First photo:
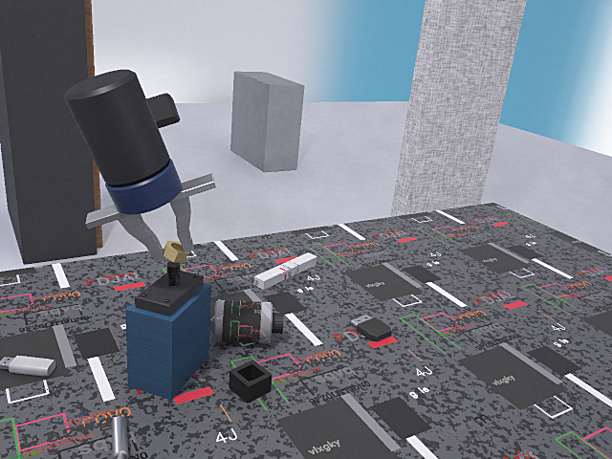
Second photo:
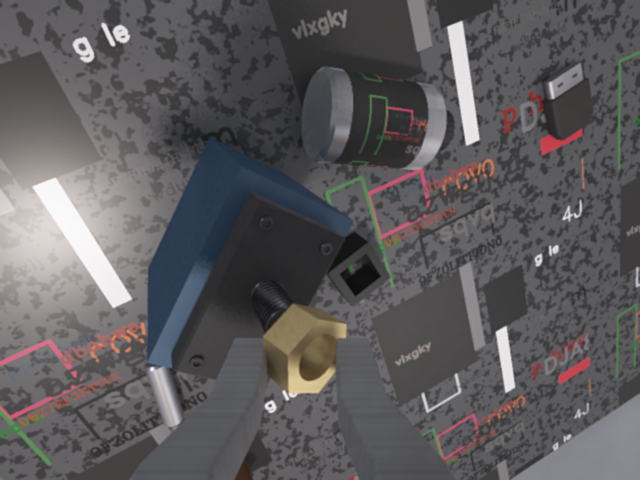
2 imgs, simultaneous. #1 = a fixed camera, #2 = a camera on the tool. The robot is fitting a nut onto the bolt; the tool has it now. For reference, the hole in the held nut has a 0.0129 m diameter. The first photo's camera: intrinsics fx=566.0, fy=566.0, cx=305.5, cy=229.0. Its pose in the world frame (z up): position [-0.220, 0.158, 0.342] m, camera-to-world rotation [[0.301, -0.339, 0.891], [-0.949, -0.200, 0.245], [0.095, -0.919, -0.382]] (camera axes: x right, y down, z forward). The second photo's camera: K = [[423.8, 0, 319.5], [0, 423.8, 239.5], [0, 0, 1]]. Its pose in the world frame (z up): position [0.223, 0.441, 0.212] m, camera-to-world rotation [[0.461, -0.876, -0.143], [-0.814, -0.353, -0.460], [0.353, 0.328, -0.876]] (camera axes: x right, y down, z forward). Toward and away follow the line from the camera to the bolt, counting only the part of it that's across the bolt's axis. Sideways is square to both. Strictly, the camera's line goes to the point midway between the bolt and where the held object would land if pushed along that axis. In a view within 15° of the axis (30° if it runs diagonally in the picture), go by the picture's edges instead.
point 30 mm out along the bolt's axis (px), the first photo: (173, 232)
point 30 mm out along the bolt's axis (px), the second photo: (324, 396)
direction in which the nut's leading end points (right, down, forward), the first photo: [-0.45, 0.84, 0.30]
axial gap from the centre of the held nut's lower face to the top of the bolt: 6.9 mm
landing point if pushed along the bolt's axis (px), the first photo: (173, 263)
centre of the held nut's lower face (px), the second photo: (292, 339)
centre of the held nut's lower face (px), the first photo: (173, 256)
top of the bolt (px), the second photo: (285, 326)
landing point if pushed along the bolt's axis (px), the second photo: (285, 326)
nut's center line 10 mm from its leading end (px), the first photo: (177, 247)
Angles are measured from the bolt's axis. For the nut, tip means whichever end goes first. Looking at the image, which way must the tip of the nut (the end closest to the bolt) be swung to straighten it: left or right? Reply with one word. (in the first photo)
right
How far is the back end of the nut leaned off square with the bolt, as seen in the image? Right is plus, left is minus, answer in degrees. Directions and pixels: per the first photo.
22°
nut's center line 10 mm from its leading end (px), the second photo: (318, 357)
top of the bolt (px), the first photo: (173, 263)
